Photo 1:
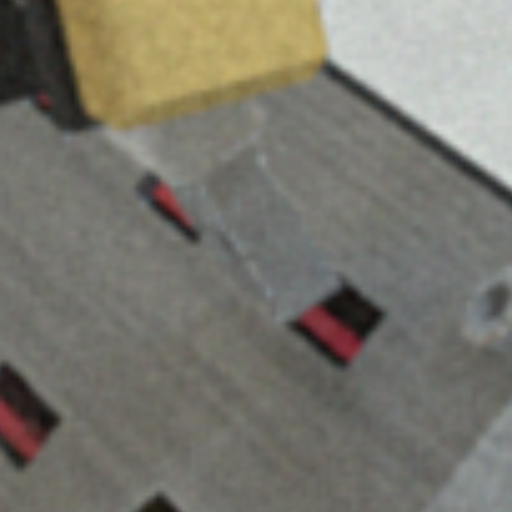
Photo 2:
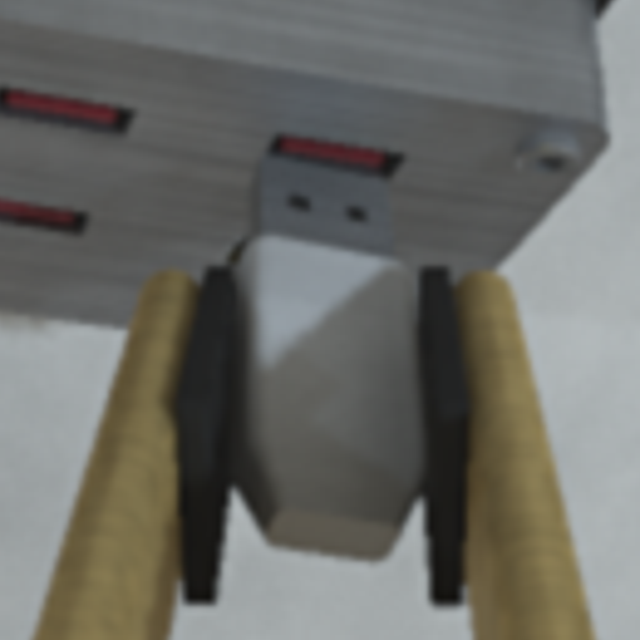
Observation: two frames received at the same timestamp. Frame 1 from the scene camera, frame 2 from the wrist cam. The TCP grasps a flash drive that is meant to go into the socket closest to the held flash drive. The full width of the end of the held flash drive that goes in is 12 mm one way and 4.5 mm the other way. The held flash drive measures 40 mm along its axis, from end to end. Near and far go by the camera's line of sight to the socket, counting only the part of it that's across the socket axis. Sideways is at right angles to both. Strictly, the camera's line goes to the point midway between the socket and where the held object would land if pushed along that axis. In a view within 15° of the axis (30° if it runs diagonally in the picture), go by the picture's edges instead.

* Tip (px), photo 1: (283, 281)
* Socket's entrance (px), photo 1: (326, 311)
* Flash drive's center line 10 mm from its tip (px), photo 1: (205, 159)
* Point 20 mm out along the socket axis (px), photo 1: (101, 141)
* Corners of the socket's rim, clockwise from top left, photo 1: (311, 251), (388, 313), (341, 374), (266, 309)
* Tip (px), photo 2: (318, 183)
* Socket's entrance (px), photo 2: (335, 157)
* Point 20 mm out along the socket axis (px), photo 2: (336, 358)
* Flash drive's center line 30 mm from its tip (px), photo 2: (328, 438)
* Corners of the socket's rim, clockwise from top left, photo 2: (277, 133), (408, 154), (390, 180), (261, 159)
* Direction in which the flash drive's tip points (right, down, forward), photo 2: [-0.04, -0.56, 0.83]
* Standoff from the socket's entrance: 3 mm
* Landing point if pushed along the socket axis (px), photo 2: (318, 155)
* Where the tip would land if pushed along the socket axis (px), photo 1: (315, 305)

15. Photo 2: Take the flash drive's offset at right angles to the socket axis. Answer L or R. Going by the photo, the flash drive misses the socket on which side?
L

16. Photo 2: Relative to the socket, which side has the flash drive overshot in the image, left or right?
Left

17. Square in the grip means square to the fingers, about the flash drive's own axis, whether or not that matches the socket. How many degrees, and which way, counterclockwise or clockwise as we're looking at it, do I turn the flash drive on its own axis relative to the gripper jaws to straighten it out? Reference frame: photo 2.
17.6 degrees counterclockwise

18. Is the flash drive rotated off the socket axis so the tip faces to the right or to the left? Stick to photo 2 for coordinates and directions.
Left

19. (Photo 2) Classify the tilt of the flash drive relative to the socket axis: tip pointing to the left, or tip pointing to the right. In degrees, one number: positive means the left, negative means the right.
1.6

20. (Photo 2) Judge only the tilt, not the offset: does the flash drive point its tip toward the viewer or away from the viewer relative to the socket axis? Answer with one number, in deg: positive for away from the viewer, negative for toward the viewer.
19.4

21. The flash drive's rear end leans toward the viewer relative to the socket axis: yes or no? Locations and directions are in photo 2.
Yes
